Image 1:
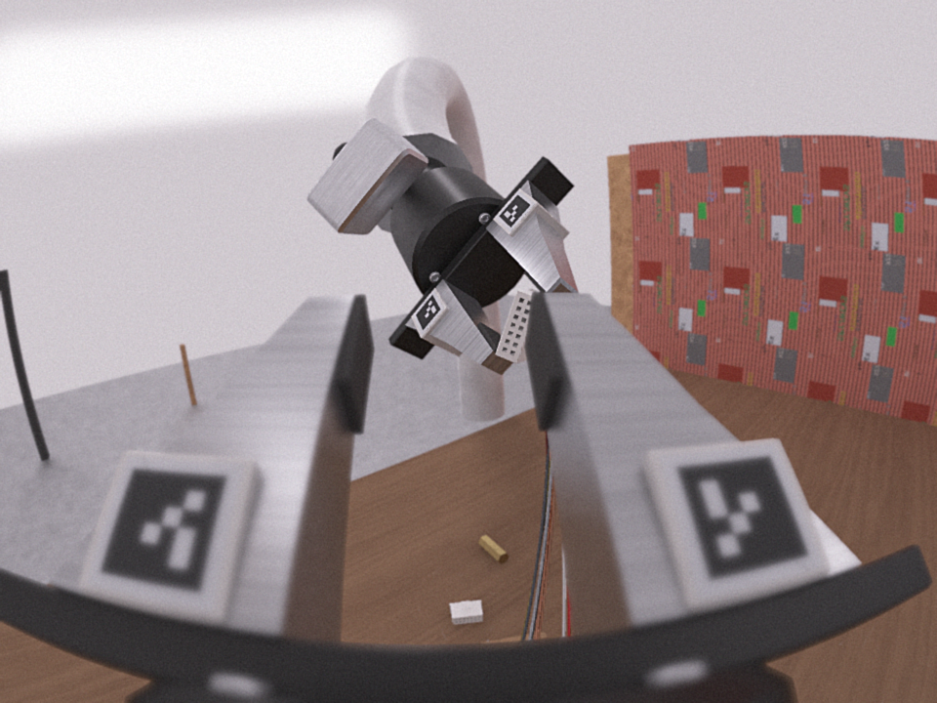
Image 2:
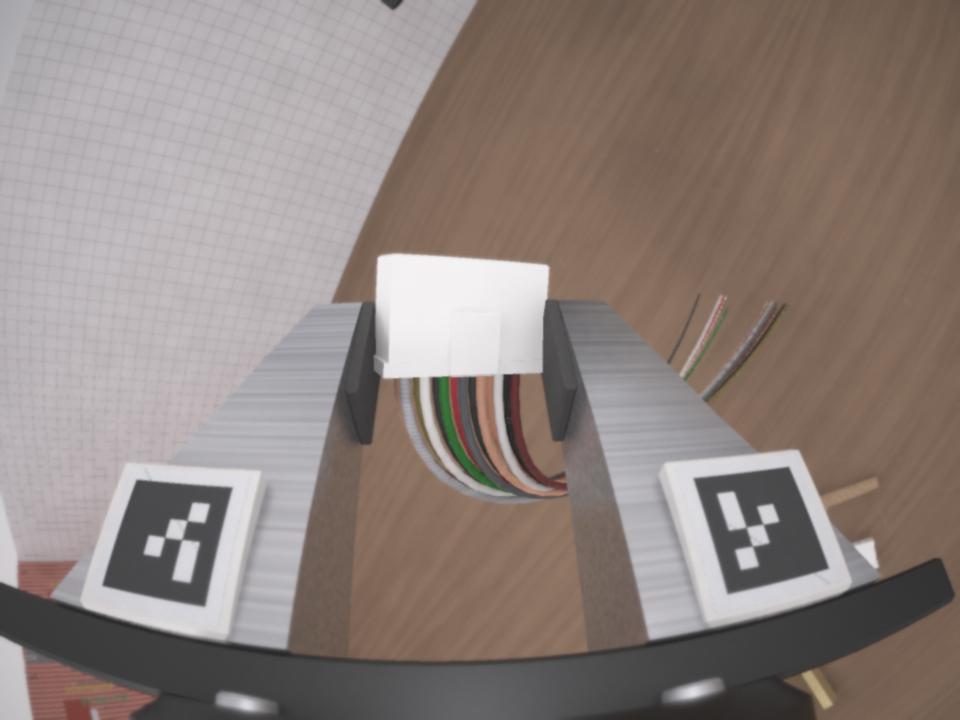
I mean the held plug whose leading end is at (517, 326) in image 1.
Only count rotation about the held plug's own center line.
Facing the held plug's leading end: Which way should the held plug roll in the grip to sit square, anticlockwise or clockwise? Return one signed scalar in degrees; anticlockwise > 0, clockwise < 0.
-23

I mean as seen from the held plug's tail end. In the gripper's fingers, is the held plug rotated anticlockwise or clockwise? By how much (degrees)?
clockwise, 23°

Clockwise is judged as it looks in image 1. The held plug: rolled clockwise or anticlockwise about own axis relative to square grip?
anticlockwise

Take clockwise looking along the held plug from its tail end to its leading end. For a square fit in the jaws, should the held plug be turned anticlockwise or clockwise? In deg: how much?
anticlockwise, 23°

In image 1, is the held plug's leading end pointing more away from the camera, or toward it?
toward
